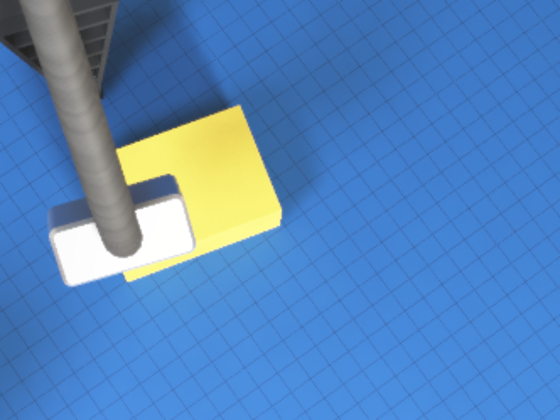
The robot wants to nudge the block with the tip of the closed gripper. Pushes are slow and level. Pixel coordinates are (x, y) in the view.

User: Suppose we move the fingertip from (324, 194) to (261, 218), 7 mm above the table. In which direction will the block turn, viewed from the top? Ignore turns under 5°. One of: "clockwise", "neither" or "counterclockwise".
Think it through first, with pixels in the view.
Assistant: In the view, it goes mostly left.
The center of mass is at (183, 194). Projected to the push's height, it's at (183, 199).
The push's line passes below the center of mass.
Pushing left, below the center of mass, turns it clockwise.
Answer: clockwise
